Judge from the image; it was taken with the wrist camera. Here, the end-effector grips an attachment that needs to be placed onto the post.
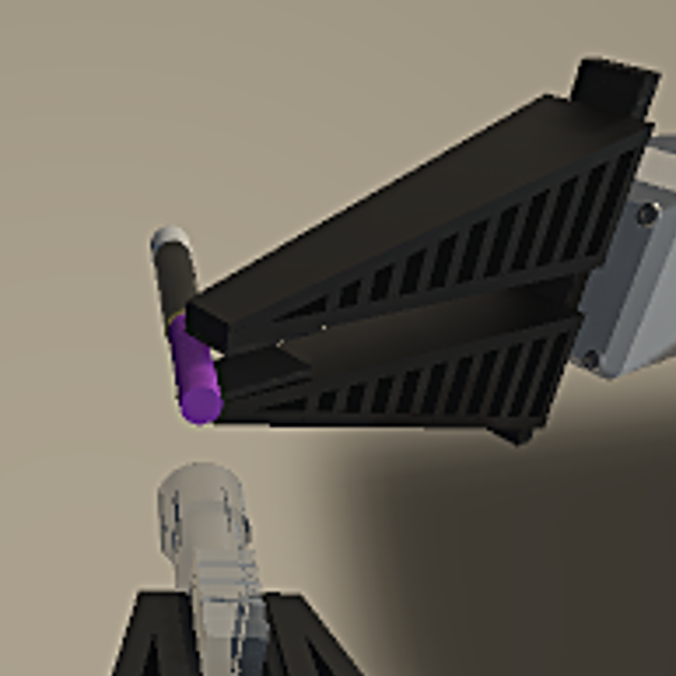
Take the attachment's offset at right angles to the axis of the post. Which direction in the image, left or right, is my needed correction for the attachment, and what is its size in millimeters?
Right, 2.8 mm
